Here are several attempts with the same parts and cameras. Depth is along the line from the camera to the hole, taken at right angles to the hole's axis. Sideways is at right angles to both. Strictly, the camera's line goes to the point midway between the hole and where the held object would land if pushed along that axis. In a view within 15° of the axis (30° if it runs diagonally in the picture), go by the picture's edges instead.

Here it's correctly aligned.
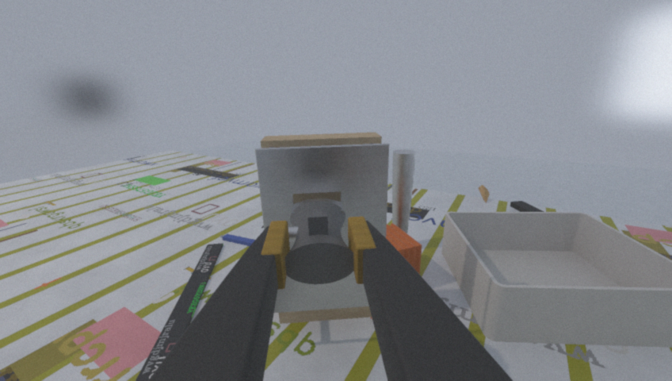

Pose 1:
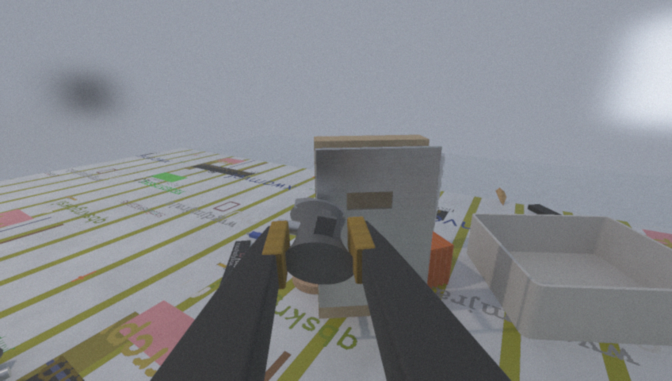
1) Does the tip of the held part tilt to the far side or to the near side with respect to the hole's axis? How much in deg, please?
0 degrees

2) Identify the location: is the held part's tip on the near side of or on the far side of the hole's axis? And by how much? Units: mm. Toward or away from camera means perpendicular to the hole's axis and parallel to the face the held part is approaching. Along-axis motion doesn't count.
near side, 10 mm

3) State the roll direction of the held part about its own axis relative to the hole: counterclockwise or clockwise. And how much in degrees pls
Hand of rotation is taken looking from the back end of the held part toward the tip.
clockwise, 13 degrees
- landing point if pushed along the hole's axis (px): [317, 199]
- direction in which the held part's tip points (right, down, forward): [-0.07, -0.32, 0.94]

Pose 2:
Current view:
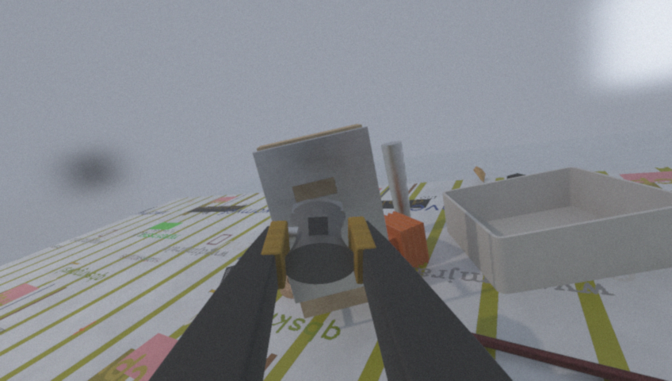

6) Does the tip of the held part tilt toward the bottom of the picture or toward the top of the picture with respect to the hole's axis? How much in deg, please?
up, 6 degrees

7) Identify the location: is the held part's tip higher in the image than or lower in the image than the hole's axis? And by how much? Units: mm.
lower, 2 mm

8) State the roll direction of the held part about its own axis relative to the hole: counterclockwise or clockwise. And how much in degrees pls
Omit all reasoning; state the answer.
clockwise, 10 degrees
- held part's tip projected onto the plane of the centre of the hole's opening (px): [315, 193]
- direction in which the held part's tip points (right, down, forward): [-0.07, -0.32, 0.94]

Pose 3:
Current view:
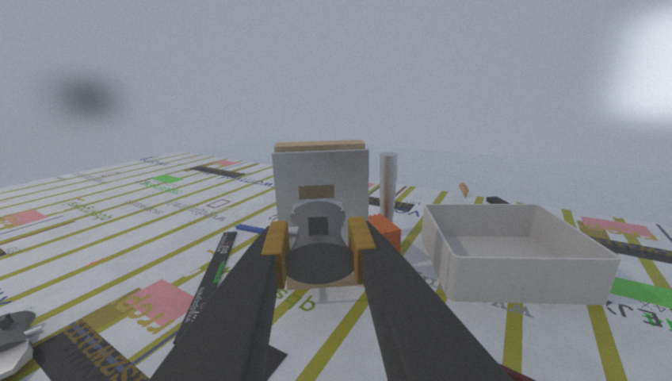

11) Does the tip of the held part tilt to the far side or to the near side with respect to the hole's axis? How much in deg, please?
0 degrees

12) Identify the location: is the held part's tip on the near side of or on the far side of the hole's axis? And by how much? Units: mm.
near side, 15 mm

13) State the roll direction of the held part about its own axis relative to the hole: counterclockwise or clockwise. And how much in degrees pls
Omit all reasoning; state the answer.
0 degrees
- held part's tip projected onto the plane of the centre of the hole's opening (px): [316, 173]
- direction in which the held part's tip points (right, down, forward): [-0.07, -0.32, 0.94]

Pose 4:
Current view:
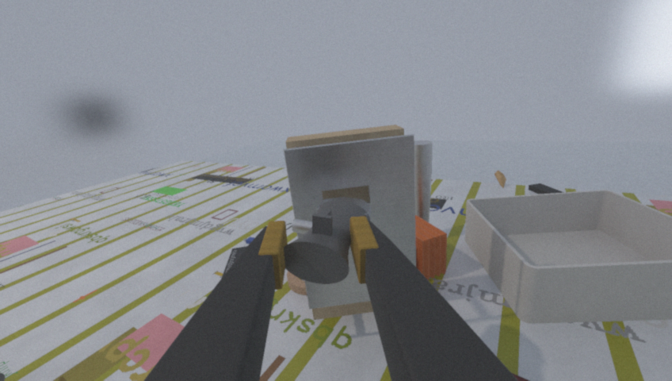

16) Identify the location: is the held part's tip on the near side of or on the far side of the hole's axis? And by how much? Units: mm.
far side, 1 mm

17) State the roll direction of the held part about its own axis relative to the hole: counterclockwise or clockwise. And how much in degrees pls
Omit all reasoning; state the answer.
clockwise, 7 degrees
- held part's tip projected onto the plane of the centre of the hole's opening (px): [351, 197]
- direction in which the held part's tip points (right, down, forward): [0.29, -0.33, 0.90]

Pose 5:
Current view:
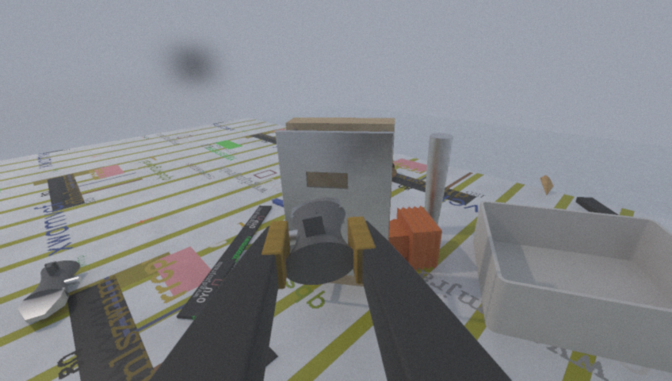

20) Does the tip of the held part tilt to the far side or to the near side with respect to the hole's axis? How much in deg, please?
far side, 12 degrees

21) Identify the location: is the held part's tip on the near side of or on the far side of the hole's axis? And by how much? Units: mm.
far side, 2 mm

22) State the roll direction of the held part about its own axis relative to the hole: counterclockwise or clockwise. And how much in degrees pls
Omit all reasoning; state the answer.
counterclockwise, 9 degrees
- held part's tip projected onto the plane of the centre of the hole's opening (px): [326, 183]
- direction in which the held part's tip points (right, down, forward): [-0.07, -0.32, 0.94]
